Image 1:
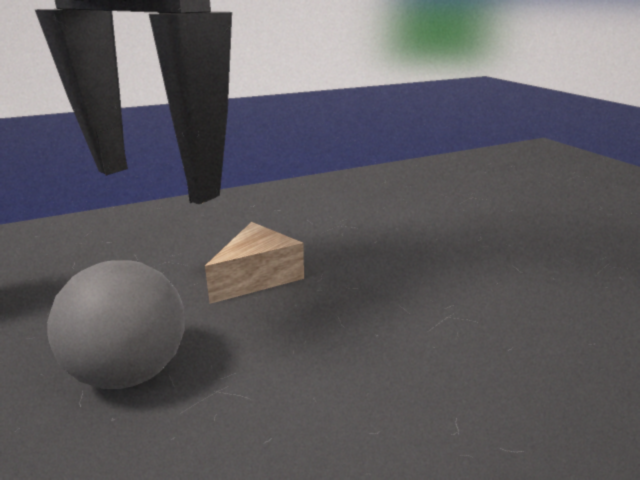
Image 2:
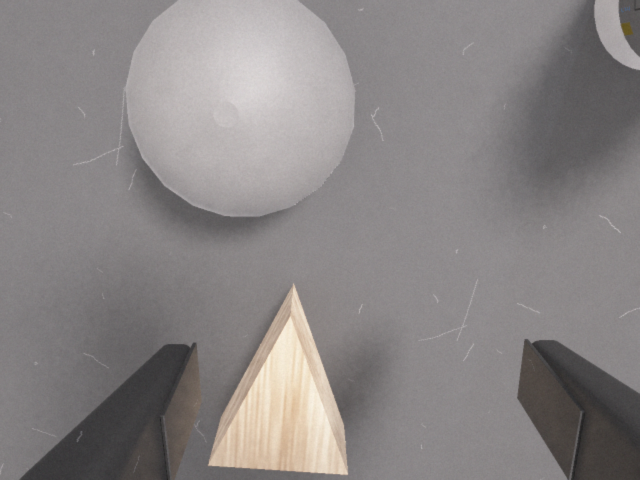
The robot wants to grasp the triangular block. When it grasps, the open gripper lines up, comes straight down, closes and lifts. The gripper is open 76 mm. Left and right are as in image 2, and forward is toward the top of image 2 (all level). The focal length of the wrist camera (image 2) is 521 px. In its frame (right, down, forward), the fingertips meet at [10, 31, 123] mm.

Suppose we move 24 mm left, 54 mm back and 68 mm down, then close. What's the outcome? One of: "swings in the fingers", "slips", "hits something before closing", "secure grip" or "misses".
secure grip

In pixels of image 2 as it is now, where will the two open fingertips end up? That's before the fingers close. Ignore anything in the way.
[184, 398] and [378, 396]

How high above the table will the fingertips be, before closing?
17 mm

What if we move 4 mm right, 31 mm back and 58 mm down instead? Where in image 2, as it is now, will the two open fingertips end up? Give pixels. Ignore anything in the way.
[251, 360] and [461, 358]

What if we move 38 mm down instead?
[225, 304] and [473, 301]

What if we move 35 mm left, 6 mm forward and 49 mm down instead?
[122, 273] and [358, 271]

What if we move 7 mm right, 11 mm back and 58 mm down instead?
[256, 310] and [473, 307]
